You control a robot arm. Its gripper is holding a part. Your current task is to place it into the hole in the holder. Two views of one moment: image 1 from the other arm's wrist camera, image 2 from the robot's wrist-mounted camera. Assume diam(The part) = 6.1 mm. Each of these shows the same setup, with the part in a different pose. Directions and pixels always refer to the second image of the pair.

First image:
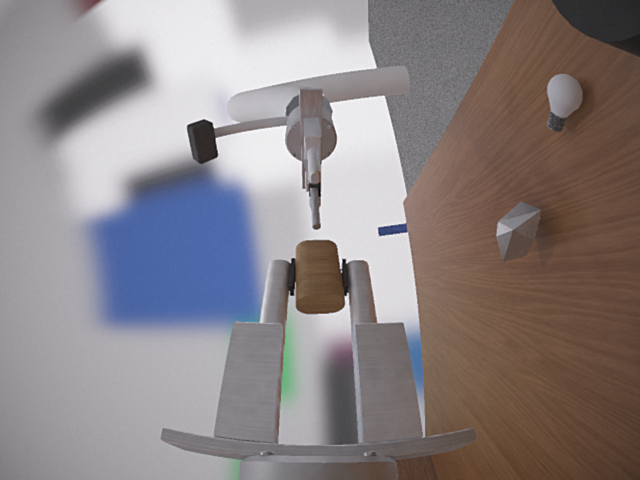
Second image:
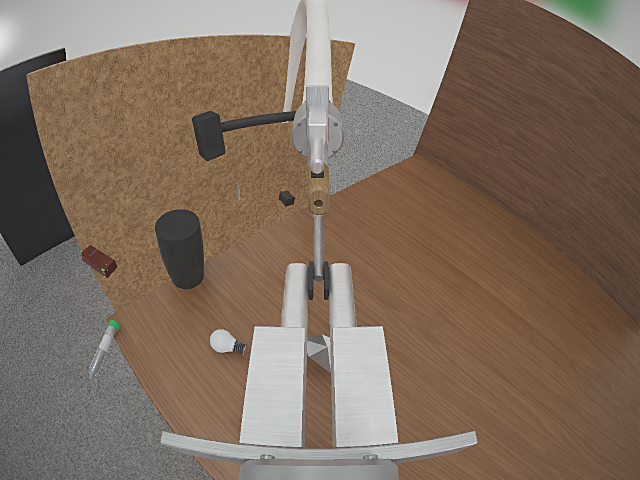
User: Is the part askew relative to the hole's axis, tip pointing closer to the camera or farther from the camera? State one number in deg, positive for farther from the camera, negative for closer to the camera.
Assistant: 0

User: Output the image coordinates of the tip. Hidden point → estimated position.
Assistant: (318, 218)

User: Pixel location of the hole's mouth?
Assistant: (318, 203)

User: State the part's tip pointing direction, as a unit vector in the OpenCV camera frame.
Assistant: [-0.01, -0.65, 0.76]

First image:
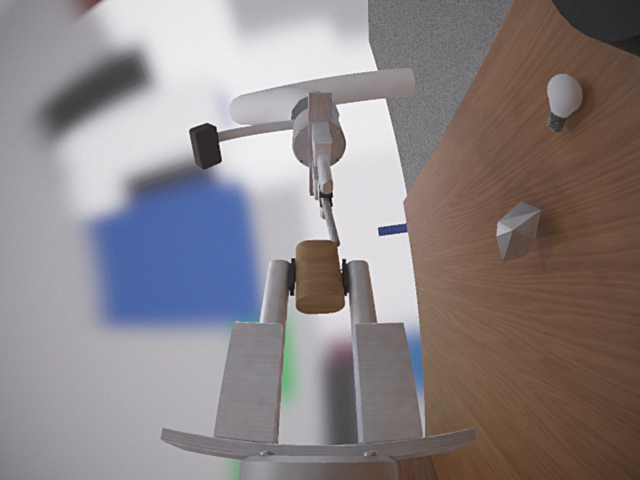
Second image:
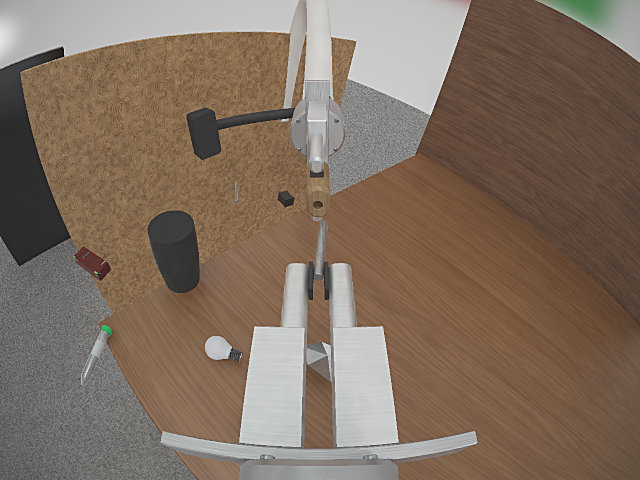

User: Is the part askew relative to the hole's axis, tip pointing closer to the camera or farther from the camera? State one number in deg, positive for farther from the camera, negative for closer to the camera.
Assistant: 5

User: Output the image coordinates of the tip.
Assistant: (323, 223)

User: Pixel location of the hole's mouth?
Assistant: (317, 205)

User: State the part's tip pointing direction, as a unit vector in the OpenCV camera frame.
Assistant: [0.06, -0.59, 0.81]

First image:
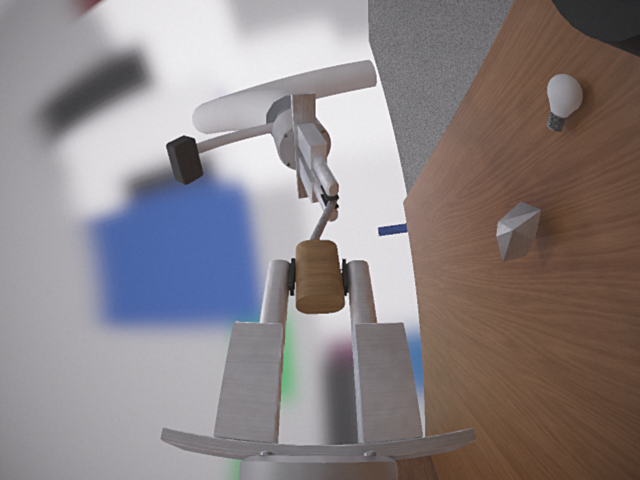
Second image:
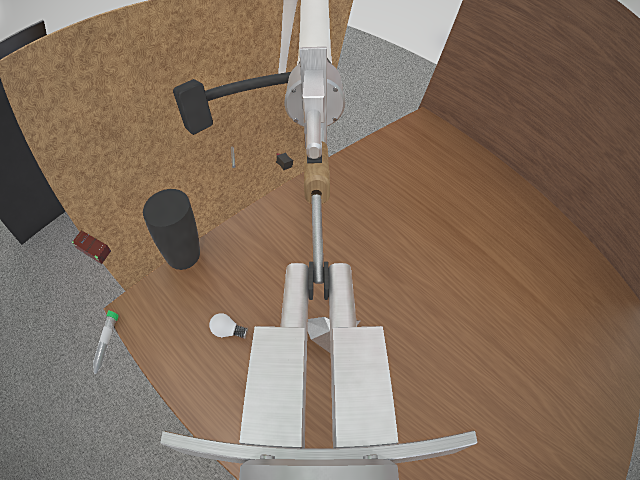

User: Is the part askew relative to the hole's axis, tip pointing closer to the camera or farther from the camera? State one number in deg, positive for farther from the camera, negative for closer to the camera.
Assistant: -20

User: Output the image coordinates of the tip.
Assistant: (316, 196)

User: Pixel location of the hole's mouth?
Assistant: (316, 194)

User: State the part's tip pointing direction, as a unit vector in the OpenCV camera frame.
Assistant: [-0.03, -0.95, 0.32]
